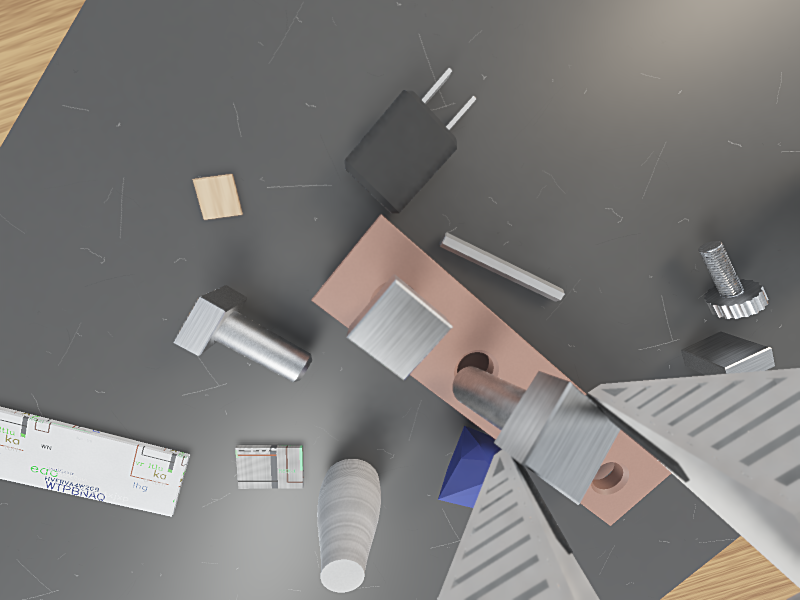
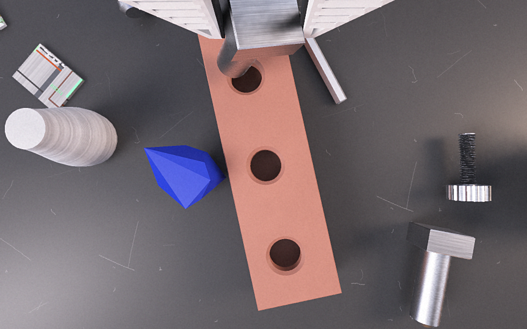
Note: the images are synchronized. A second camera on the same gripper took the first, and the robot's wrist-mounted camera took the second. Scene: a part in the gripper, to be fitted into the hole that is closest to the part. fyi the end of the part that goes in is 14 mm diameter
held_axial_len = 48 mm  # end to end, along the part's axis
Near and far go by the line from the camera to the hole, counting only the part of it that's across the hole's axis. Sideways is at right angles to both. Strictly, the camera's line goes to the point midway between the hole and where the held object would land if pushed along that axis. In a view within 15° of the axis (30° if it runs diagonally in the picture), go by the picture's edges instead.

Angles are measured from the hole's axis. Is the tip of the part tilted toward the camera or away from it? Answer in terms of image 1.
away
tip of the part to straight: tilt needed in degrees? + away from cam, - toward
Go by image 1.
-2°
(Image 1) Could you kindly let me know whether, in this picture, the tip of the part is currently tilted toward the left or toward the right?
The tip is tilted toward the left.
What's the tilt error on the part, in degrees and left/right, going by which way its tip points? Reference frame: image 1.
19° left
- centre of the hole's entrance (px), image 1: [476, 371]
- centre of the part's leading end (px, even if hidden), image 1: [466, 383]
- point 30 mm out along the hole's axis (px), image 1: [506, 416]
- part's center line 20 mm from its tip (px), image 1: [499, 402]
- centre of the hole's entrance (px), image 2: [245, 75]
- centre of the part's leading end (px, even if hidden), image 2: [231, 63]
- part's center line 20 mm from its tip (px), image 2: [242, 46]
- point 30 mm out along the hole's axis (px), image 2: [239, 50]
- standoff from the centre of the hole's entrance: 8 mm
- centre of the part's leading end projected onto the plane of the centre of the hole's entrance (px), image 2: [233, 69]
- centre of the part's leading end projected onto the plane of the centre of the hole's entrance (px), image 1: [461, 373]
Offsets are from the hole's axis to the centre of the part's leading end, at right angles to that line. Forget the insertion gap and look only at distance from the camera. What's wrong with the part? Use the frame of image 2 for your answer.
Too far from the camera.
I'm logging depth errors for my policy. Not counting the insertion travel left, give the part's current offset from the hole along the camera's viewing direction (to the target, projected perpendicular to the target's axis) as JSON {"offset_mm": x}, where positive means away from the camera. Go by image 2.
{"offset_mm": 5}
